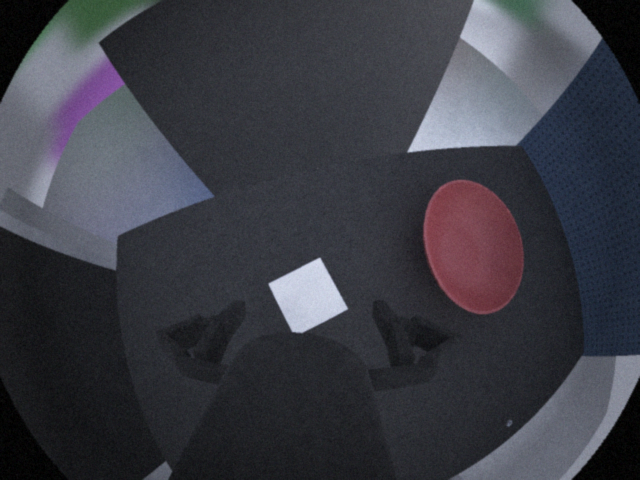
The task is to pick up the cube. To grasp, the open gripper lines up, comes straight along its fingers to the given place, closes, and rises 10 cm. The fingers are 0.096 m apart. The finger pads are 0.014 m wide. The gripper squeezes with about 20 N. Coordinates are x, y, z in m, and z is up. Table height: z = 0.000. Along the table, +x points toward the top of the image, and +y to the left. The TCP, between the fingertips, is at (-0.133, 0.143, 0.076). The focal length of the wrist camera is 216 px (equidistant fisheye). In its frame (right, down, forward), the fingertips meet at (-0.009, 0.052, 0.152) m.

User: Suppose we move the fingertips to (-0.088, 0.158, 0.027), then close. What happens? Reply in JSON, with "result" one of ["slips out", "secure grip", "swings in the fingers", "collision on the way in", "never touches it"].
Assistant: {"result": "slips out"}
